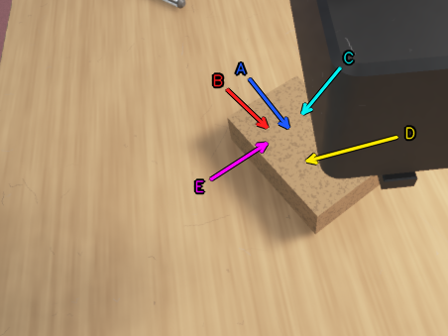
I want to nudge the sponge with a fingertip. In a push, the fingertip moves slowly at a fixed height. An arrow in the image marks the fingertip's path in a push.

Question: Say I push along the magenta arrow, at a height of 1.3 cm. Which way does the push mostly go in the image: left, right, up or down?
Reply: right

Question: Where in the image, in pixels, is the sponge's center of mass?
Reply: (305, 149)

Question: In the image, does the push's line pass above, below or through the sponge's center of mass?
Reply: Above it

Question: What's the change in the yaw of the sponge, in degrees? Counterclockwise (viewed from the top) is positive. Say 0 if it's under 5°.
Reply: -20
